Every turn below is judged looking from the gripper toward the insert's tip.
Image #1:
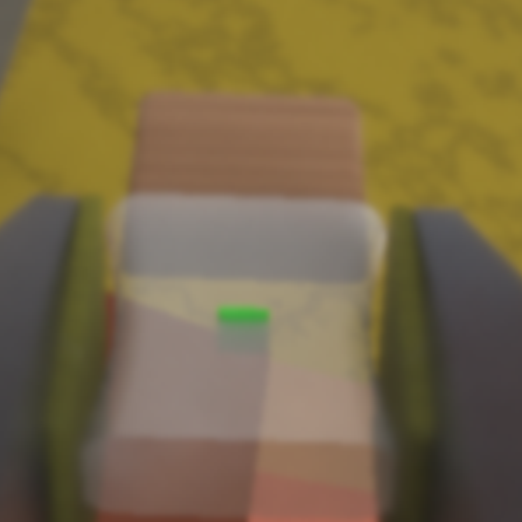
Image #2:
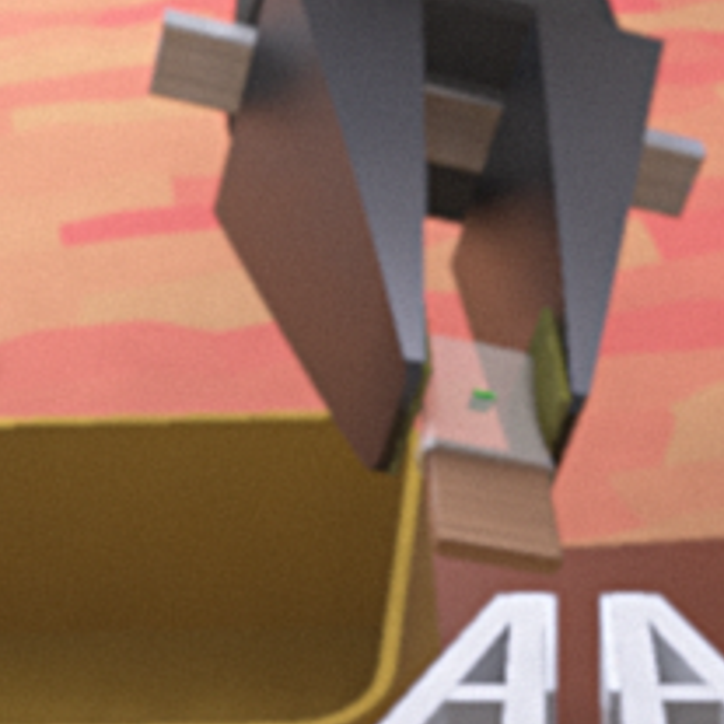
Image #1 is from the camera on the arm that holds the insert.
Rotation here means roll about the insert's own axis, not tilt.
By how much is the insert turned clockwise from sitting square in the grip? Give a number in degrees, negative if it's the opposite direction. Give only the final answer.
0.0
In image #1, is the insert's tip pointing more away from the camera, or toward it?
Away
